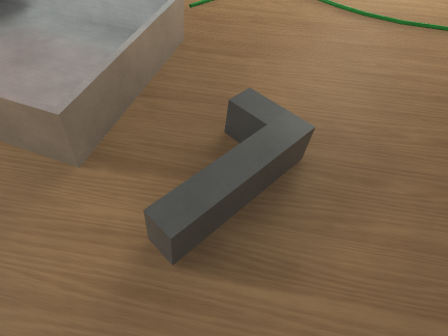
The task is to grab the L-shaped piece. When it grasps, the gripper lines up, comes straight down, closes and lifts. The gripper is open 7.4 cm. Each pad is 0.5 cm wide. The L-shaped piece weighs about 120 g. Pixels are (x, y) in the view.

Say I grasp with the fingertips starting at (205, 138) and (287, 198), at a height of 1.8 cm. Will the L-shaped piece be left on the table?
No
